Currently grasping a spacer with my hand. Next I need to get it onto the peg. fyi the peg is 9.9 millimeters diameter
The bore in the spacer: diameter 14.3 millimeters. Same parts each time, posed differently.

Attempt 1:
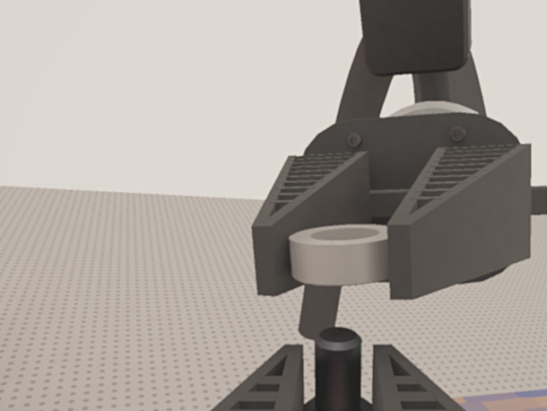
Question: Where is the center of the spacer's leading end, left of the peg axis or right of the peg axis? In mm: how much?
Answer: Right, 1.8 mm
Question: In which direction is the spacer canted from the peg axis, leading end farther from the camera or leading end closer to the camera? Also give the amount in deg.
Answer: Closer, 5°
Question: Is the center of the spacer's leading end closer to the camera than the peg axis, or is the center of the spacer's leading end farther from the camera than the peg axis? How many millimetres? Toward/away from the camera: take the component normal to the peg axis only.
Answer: Farther, 4.8 mm
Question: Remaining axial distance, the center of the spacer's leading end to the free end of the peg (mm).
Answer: 11.9 mm

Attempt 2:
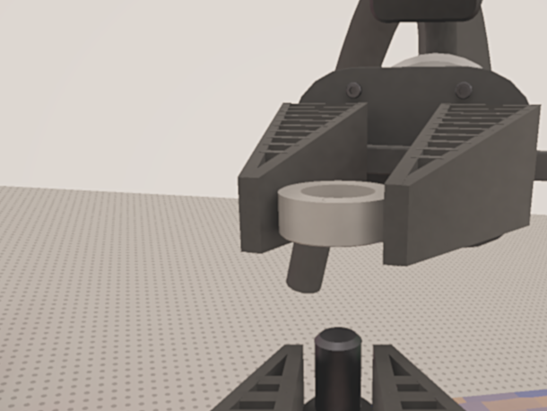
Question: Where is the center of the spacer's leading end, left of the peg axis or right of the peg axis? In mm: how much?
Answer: 0.0 mm
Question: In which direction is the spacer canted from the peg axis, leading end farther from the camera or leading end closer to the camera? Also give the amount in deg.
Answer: 0°
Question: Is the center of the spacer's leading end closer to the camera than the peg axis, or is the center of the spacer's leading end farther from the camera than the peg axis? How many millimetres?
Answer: 0.0 mm
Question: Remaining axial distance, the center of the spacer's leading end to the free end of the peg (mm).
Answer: 21.8 mm

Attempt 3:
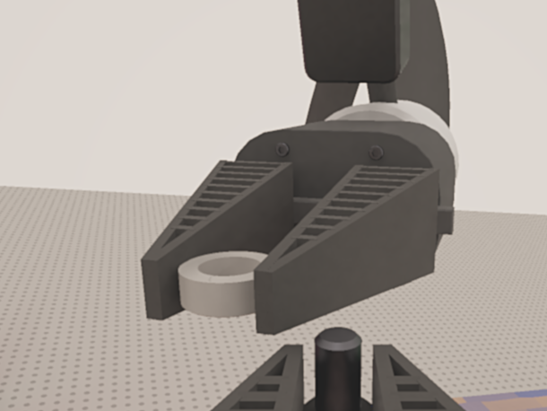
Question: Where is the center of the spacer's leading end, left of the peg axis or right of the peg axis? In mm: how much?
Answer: Left, 22.8 mm
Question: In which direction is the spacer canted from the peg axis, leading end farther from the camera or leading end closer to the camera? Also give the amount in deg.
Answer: 0°
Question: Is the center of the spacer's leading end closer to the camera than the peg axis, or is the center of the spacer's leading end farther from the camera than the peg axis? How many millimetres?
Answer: Farther, 18.9 mm
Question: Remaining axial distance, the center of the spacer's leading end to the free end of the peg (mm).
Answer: 1.4 mm

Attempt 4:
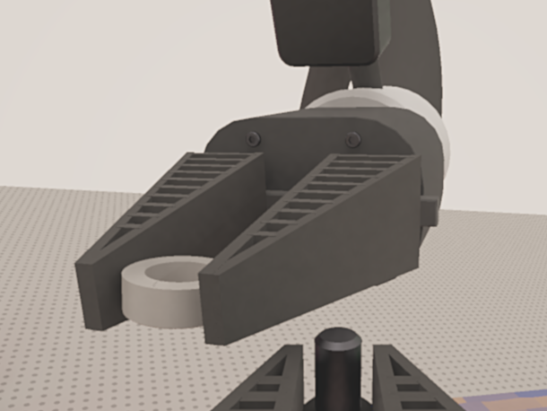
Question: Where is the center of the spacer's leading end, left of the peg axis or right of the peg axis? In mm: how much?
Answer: Left, 31.7 mm
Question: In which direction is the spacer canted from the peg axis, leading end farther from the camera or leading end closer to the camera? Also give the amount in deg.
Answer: Closer, 1°
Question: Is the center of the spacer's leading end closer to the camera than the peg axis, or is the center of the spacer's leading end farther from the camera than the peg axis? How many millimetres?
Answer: Farther, 8.2 mm
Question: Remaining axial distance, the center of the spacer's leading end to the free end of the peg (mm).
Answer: 4.5 mm

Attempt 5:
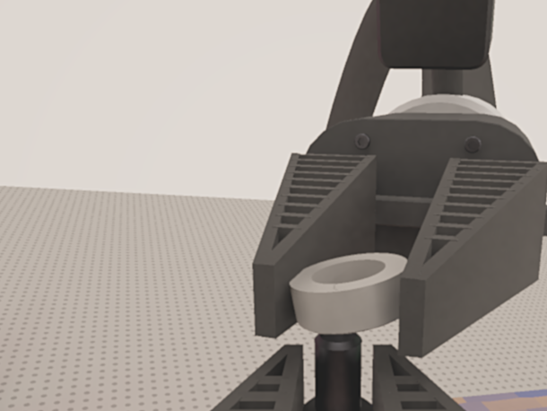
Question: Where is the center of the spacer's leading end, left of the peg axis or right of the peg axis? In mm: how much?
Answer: Right, 3.4 mm
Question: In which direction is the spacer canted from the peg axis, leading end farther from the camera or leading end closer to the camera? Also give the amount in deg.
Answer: Closer, 3°
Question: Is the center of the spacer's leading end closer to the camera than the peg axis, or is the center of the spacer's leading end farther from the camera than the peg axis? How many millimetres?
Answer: Closer, 4.8 mm
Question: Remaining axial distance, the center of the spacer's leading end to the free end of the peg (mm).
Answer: 7.4 mm

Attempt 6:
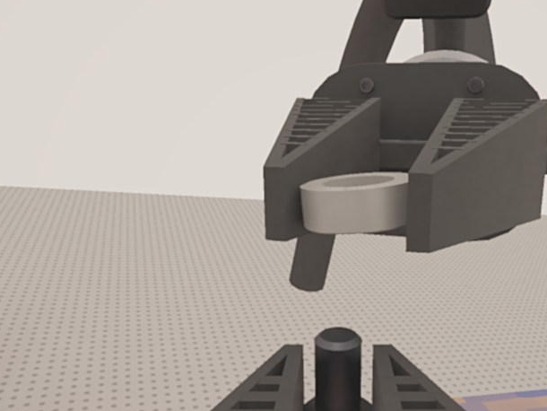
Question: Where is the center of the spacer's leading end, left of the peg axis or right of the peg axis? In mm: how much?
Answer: Right, 4.5 mm
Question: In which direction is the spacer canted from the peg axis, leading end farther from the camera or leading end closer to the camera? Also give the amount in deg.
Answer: Closer, 2°
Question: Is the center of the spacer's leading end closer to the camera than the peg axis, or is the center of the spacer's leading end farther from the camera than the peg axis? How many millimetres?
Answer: Farther, 3.0 mm
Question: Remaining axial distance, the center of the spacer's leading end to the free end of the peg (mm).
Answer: 23.2 mm
